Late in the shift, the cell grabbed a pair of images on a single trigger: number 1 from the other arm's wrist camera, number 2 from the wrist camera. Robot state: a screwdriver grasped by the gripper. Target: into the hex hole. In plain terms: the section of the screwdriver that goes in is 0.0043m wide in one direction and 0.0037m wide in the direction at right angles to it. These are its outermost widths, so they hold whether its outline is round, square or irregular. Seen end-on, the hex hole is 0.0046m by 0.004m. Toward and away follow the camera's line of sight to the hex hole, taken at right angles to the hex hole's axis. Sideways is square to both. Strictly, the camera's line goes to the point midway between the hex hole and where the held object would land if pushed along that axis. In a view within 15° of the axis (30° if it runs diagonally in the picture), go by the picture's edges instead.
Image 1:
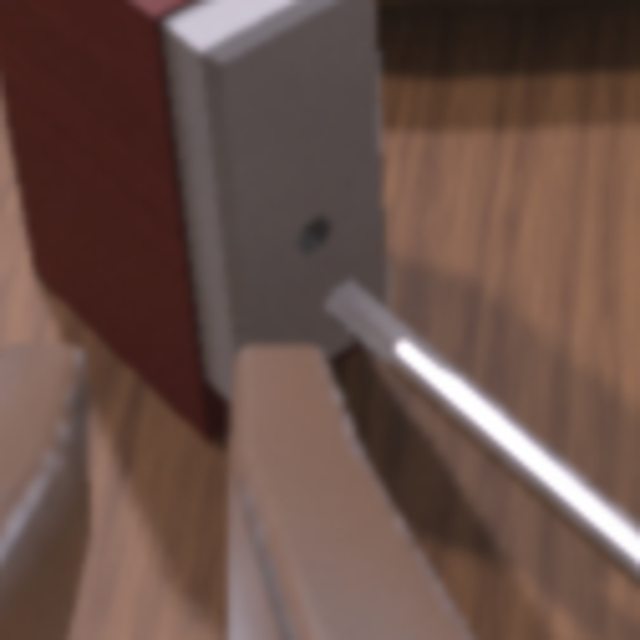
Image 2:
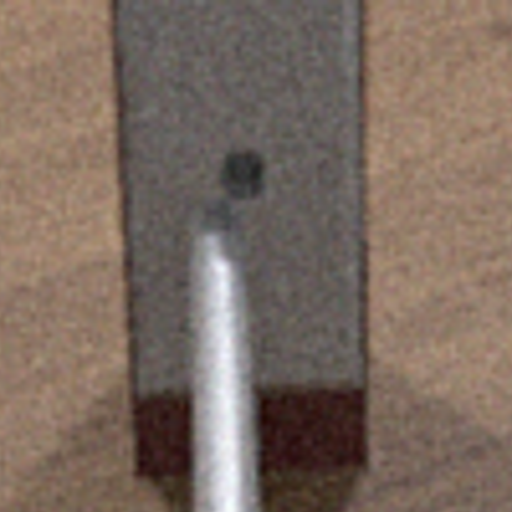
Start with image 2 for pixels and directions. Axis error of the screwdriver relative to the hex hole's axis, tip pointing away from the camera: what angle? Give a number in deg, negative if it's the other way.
-1
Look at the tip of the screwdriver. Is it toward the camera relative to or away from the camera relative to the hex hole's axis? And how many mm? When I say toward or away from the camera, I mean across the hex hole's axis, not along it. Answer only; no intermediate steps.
2 mm away
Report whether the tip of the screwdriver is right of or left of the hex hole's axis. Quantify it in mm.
2 mm left
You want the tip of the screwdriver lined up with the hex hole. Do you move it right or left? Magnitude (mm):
2 mm right
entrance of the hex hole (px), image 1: [313, 235]
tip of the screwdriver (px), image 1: [339, 296]
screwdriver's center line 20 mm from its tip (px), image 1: [476, 416]
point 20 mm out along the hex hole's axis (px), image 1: [447, 346]
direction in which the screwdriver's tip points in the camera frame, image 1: [-0.62, -0.46, 0.63]
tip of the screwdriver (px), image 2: [216, 221]
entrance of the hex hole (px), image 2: [243, 175]
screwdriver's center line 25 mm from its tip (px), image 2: [220, 325]
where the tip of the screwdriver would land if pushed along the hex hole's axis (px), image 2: [215, 197]
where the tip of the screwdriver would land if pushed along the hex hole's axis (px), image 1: [296, 259]
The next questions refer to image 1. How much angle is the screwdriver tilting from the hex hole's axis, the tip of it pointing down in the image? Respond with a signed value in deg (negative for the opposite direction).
-1
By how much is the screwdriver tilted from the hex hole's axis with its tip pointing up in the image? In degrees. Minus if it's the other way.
1
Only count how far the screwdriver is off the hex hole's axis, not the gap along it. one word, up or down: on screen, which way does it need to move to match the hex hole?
up
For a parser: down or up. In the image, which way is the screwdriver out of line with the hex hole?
down
